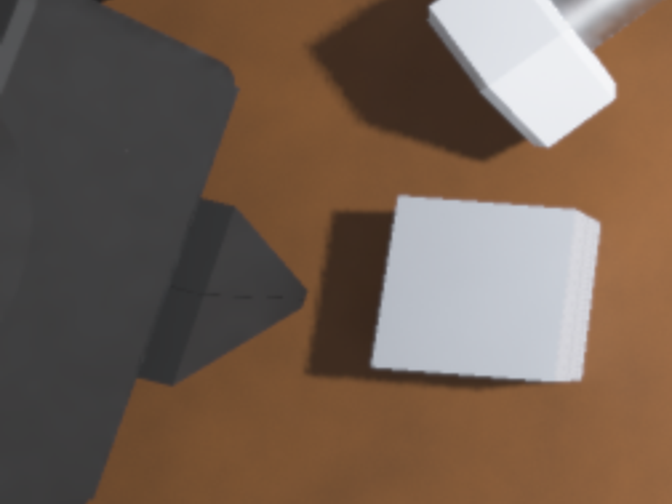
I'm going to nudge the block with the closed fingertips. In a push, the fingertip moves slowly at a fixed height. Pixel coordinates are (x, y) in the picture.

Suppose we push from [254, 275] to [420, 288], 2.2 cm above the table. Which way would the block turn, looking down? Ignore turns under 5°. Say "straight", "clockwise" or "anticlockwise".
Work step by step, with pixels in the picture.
In the picture, it goes mostly right.
The center of mass is at [492, 290]. Projected to the push's height, it's at [483, 289].
The push's line passes through the center of mass.
Pushing right, through the center of mass, slides it with almost no turn.
Answer: straight
